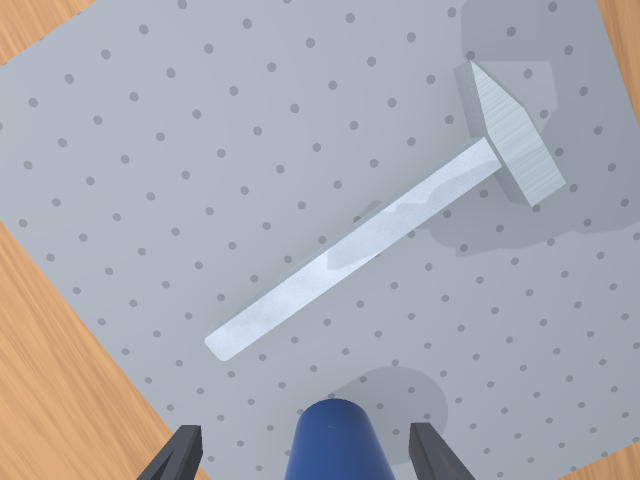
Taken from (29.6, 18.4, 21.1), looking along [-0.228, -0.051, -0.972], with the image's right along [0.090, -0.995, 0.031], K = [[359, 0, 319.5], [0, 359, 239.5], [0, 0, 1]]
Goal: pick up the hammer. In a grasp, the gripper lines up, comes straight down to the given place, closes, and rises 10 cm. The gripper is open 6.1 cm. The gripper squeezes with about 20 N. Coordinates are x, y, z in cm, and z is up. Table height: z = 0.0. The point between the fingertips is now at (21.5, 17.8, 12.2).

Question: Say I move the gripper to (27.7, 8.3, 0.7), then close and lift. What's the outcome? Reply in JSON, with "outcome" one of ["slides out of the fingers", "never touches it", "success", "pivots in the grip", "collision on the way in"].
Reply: {"outcome": "collision on the way in"}
